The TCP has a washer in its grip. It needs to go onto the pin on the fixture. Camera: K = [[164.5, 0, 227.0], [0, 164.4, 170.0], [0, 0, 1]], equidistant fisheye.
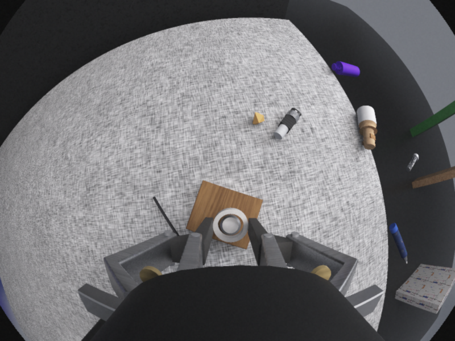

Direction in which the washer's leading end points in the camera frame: [0.01, 0.00, 1.00]
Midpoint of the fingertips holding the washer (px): (230, 226)
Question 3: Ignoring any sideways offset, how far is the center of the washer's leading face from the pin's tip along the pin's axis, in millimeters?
Can't tell exactly from nearly end-on: about 1 to 16 mm. A look from the side would help.
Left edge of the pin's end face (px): (222, 225)
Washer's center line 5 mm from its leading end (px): (230, 226)
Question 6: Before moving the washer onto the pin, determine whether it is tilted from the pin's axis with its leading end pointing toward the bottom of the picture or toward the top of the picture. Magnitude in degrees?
Can't tell exactly from this view: somewhere between 23° up and 15° down. A closer look or another angle would help.
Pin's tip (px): (230, 225)
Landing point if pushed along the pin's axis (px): (230, 222)
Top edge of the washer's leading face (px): (230, 207)
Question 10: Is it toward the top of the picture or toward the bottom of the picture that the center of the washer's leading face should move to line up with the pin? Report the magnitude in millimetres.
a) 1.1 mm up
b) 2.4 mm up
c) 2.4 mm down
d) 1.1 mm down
c
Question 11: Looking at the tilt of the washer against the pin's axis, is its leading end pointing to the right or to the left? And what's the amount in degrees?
Hard to tell from this view: probably between 13° left and 24° right. A closer look or another angle would help.
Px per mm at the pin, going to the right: 1.1
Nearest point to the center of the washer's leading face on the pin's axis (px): (230, 227)
